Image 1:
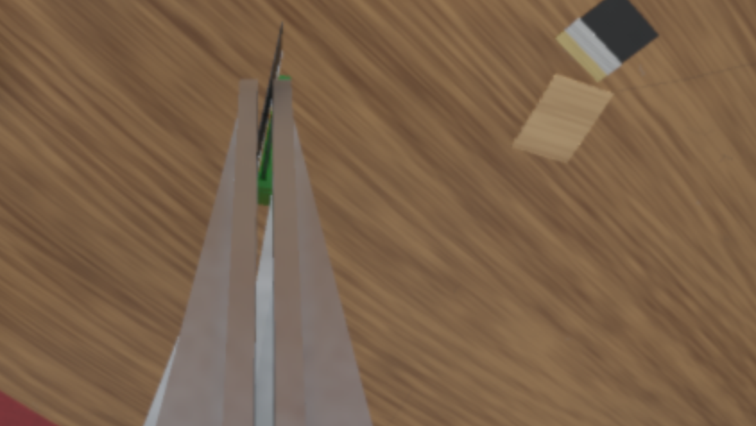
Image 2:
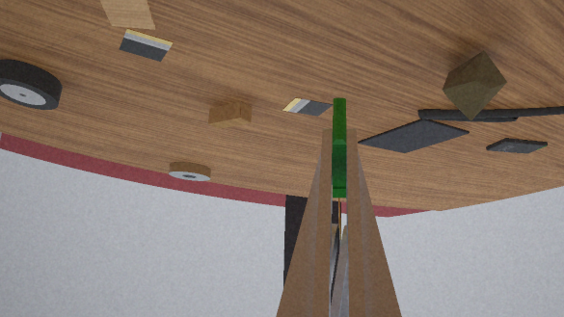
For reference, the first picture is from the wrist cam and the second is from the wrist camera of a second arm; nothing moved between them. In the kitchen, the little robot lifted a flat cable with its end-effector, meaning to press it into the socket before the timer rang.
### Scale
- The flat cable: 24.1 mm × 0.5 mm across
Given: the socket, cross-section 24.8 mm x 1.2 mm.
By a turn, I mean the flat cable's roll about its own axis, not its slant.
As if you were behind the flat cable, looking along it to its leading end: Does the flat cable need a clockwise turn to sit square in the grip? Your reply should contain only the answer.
no

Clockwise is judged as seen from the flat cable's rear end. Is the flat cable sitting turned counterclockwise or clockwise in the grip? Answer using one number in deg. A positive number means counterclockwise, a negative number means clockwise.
-11
